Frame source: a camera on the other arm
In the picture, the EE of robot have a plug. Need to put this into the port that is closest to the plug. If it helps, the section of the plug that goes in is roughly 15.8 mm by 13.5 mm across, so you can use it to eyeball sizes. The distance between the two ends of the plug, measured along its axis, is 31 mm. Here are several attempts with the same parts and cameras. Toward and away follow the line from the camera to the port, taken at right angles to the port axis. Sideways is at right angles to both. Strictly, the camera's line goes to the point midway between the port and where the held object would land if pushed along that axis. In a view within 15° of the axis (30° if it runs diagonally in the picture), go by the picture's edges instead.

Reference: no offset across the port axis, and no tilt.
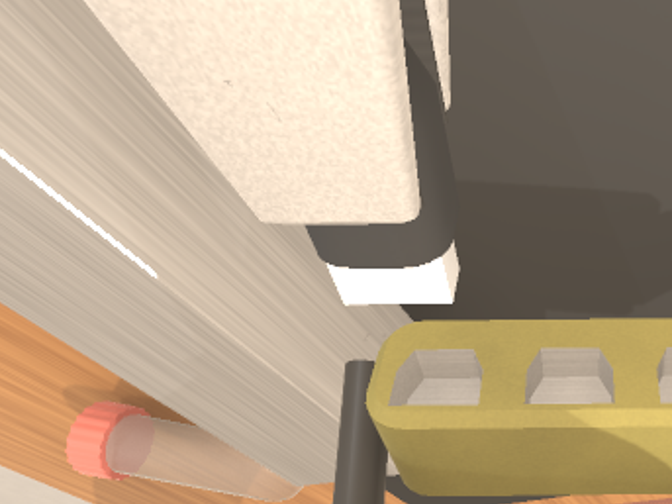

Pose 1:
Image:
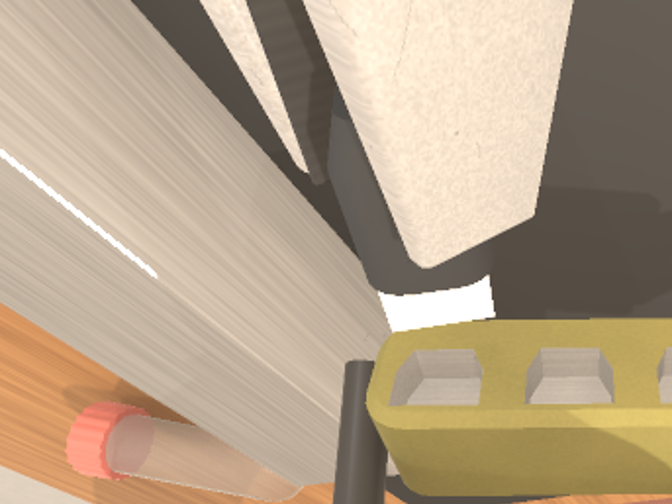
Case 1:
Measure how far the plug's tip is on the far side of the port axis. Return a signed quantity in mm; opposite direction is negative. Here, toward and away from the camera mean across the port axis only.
0

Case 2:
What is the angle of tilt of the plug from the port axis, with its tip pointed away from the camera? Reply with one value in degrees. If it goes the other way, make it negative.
-1

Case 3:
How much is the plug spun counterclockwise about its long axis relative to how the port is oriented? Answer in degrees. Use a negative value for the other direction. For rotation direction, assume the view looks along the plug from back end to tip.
13

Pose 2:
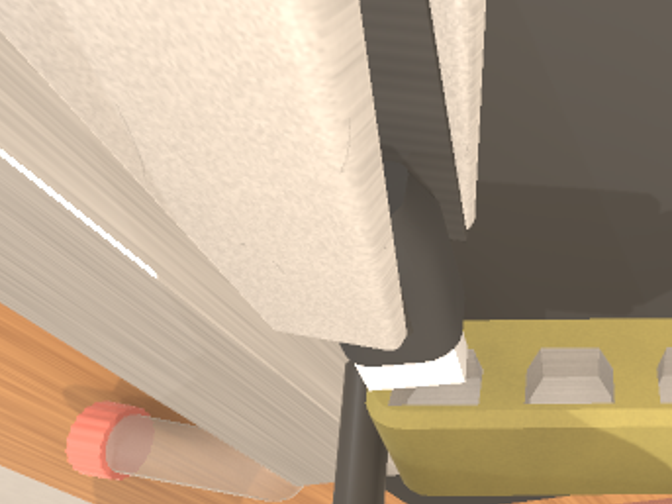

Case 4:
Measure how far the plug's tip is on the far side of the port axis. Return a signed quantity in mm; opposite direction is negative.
-2

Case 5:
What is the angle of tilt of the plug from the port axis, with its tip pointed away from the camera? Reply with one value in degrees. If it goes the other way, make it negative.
0

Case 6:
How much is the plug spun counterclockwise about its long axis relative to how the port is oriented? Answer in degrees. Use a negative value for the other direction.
4

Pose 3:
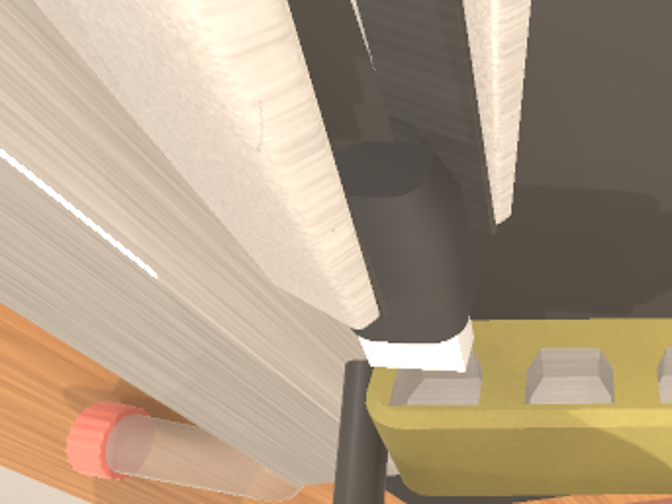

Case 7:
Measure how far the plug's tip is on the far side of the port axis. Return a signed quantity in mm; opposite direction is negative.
0

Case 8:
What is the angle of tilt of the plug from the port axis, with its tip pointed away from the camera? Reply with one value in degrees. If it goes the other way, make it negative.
0

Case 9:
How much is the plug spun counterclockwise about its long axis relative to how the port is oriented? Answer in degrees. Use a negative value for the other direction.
-4
